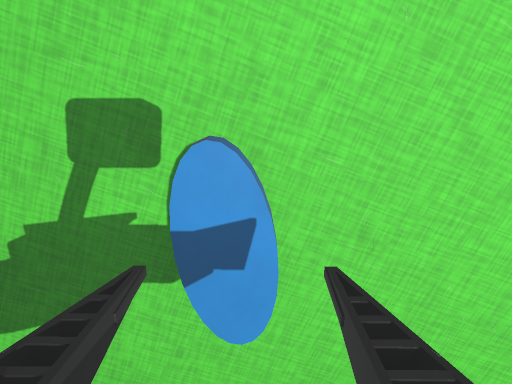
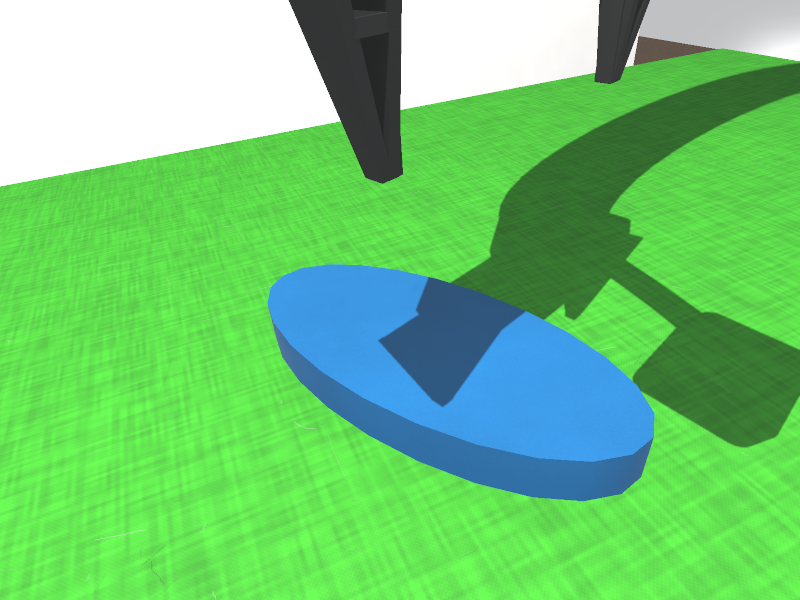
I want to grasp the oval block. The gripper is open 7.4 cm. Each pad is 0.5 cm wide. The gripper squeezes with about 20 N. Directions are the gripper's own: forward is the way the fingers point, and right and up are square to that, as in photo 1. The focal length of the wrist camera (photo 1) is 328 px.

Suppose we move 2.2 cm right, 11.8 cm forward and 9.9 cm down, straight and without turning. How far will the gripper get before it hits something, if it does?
About 12.6 cm

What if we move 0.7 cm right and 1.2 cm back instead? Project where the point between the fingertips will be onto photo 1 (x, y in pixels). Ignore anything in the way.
[250, 287]

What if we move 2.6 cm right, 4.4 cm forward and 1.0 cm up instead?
[289, 209]

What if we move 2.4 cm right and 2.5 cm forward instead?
[287, 243]

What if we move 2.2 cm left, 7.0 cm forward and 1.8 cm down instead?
[208, 236]
